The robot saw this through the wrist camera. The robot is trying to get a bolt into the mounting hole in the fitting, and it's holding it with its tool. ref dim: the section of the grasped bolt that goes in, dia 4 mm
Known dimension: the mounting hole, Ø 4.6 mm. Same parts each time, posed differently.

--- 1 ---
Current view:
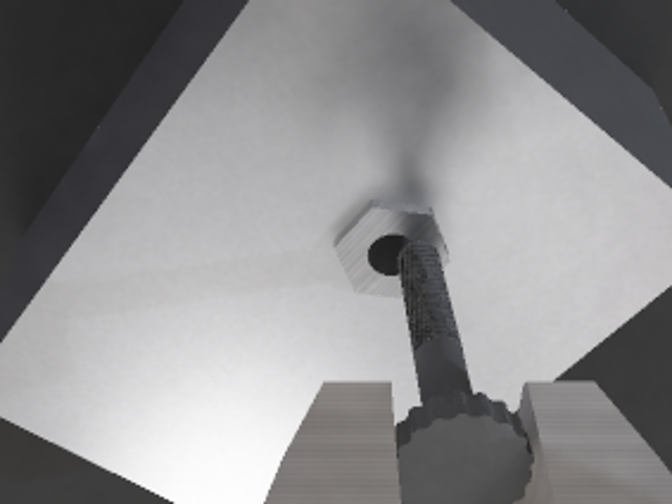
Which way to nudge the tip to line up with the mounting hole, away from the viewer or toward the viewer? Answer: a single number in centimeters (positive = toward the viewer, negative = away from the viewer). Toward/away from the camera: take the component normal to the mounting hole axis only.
0.0

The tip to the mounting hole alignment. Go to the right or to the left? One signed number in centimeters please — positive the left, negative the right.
0.2

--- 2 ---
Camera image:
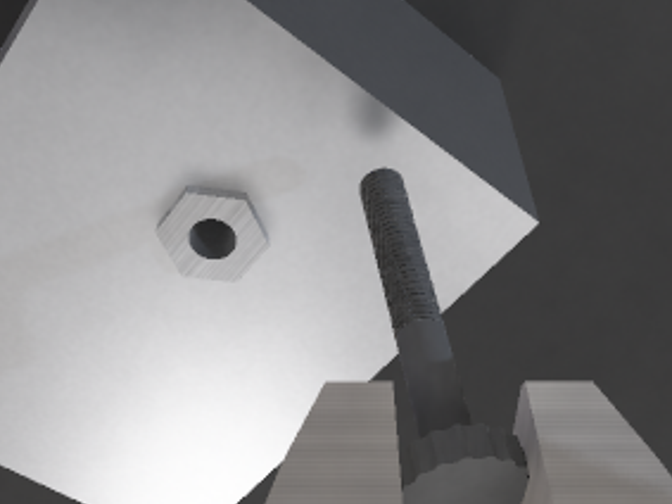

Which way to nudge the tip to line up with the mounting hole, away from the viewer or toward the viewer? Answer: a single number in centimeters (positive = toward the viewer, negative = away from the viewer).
-1.0

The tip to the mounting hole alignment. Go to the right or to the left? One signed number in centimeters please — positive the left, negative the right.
1.5

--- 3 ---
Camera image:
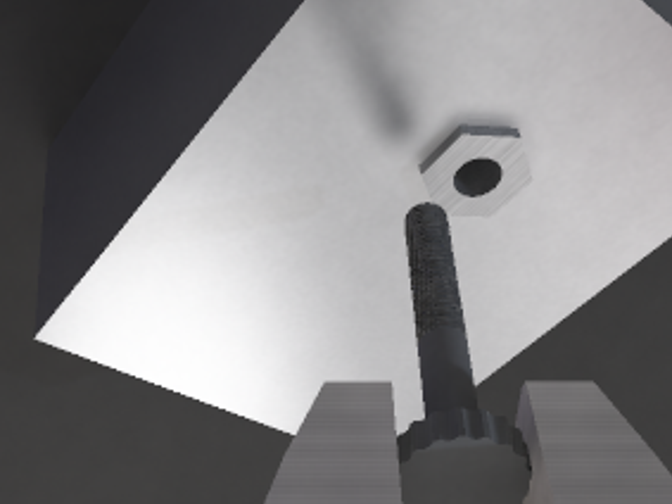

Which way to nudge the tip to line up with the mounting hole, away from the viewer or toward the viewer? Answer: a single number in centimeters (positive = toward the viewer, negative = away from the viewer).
-0.2

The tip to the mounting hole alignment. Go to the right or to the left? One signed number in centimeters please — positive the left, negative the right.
-0.6

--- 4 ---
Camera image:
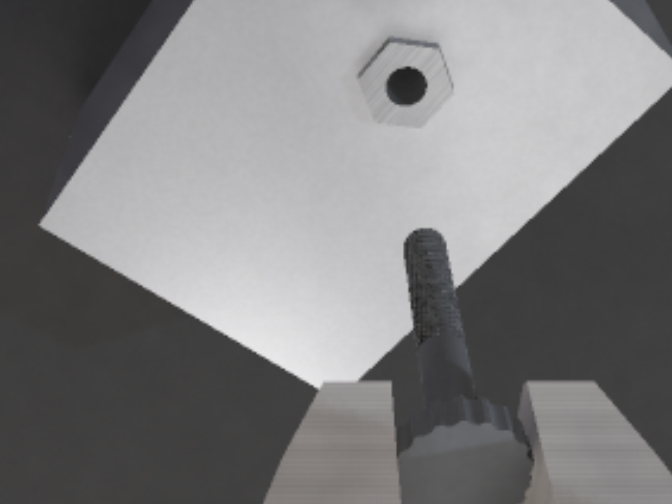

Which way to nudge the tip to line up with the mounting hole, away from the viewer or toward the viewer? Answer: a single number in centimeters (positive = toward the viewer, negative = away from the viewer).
0.1

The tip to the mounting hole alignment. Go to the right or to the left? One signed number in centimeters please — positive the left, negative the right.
0.0

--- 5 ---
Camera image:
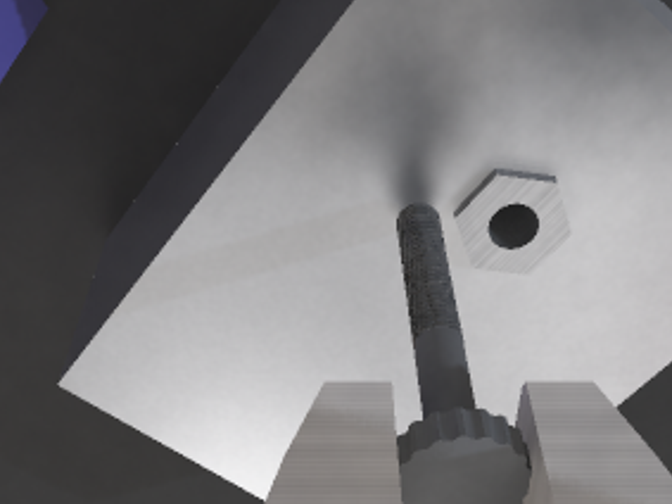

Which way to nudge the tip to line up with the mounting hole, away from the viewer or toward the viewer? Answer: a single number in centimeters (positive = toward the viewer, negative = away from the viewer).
-0.4

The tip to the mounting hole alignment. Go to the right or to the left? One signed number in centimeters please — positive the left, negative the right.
-0.8

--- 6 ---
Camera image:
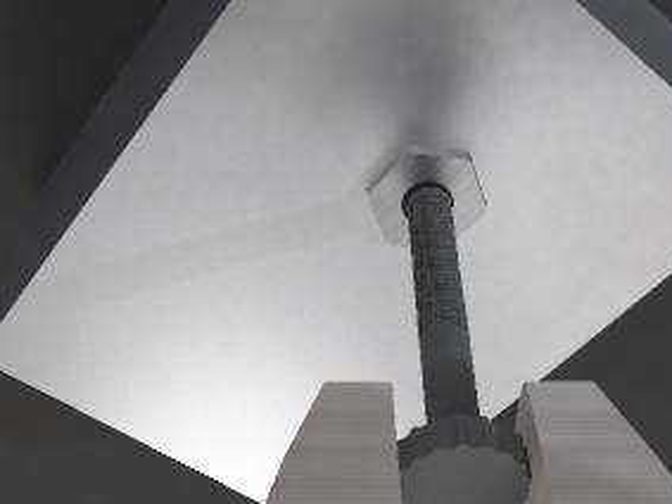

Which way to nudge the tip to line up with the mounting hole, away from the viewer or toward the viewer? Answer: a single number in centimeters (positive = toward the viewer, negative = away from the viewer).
0.0

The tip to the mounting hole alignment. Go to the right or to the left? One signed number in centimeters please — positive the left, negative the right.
0.0

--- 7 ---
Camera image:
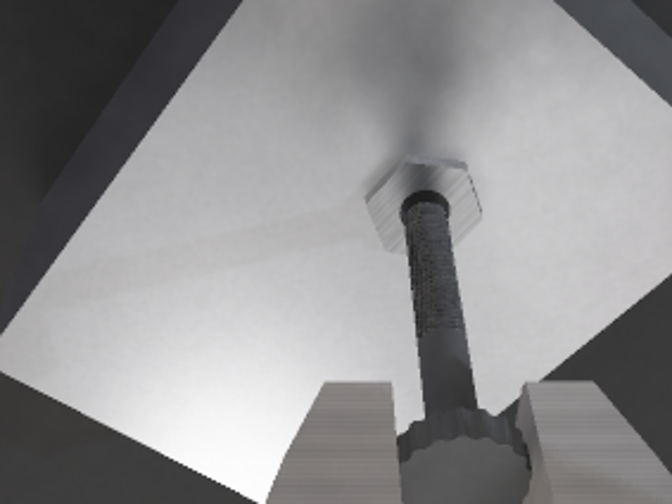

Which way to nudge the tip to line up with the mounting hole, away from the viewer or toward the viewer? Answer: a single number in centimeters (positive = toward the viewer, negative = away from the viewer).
0.0

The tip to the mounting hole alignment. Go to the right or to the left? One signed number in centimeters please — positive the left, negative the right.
0.0
